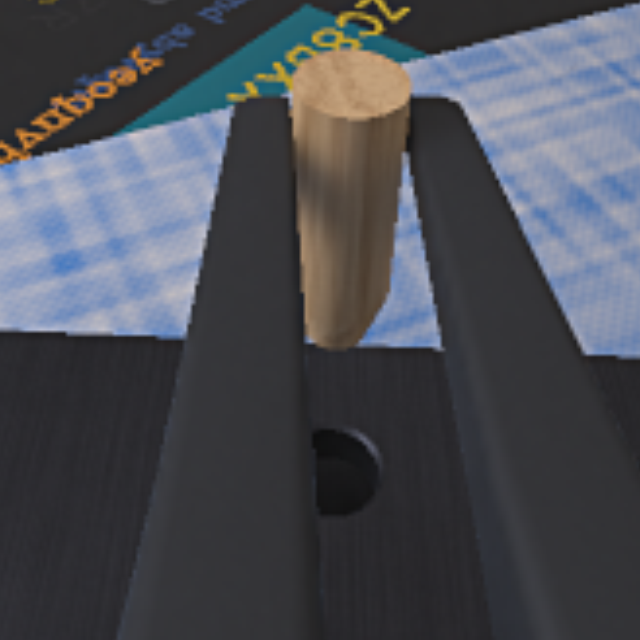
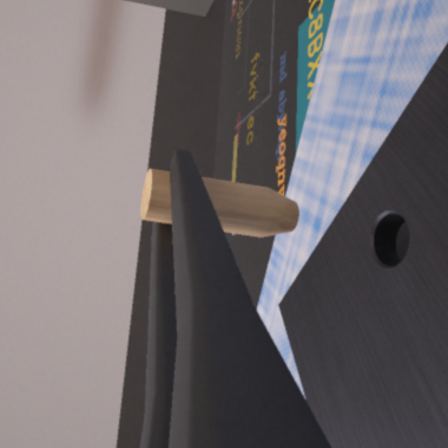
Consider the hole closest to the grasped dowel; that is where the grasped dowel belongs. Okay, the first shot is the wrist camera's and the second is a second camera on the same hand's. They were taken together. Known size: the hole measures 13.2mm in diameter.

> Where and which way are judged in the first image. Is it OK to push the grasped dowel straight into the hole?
Not yet. Shift the grasped dowel 0.08 cm to the right and 0.35 cm nearer to the camera. Then push it straight in.
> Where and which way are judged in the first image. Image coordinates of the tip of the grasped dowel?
[334, 325]
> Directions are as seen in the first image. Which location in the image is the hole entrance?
[330, 468]
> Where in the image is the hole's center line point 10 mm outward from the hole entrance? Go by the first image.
[333, 421]
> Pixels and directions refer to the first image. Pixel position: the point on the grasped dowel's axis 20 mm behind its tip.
[343, 205]
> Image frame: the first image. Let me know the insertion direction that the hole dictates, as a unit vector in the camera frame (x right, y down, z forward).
[0.00, 0.82, 0.57]
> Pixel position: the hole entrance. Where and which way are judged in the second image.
[388, 239]
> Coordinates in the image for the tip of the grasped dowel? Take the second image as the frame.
[291, 216]
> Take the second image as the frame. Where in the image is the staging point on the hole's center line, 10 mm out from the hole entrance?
[351, 233]
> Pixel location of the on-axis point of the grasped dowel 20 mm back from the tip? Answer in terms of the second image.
[214, 204]
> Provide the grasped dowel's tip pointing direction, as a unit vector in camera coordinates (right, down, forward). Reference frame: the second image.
[0.98, 0.16, 0.11]
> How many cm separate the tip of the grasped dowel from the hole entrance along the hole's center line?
2.44 cm
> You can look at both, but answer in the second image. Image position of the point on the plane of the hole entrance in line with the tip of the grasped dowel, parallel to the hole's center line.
[381, 230]
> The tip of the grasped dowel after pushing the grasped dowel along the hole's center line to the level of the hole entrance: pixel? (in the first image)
[326, 445]
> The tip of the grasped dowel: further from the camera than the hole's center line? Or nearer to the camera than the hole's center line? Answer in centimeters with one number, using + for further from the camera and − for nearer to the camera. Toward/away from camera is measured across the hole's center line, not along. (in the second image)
0.30
